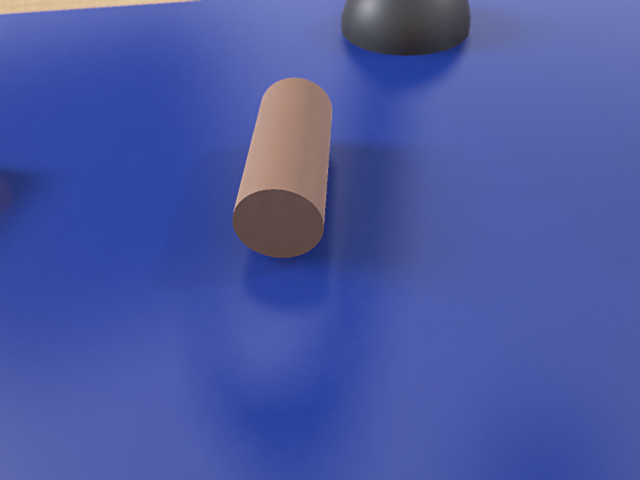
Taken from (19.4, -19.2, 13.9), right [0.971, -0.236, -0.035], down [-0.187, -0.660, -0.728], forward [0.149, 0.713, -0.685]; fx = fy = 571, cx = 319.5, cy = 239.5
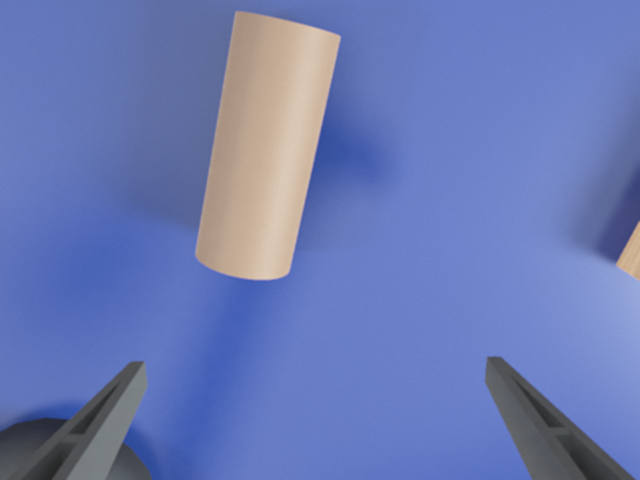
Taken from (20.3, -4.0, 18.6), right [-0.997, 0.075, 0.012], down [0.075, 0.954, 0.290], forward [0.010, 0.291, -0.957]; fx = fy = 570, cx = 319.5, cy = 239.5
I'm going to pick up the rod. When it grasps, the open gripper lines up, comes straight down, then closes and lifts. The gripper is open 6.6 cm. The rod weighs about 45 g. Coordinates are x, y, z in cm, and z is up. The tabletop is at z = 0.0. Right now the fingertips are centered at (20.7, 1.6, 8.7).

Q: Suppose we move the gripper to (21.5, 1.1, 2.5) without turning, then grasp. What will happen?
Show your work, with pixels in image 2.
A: Open fingertips: (175, 252) and (398, 249)
Their height above the table: 2.5 cm
Way in: clear.
The fingers overlap it by 0.5 cm from their tips.
They meet a corner or a slope.
That's too steep for friction to hold.
Answer: It slips out as the fingers close.

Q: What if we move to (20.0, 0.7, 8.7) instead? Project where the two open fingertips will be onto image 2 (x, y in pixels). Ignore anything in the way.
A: (175, 328) and (523, 323)

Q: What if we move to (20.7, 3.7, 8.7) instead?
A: (162, 462) and (484, 457)
